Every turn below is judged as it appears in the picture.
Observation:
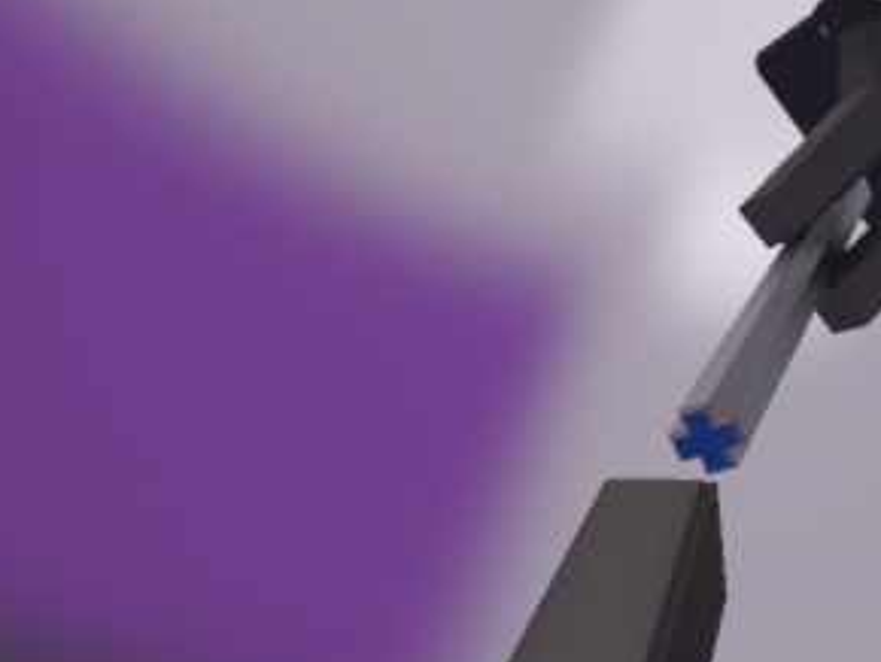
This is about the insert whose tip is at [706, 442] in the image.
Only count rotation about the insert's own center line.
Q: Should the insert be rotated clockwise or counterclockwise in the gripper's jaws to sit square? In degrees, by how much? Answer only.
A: Counterclockwise, 15°
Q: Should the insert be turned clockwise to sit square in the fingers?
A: No
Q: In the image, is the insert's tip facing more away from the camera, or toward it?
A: Toward
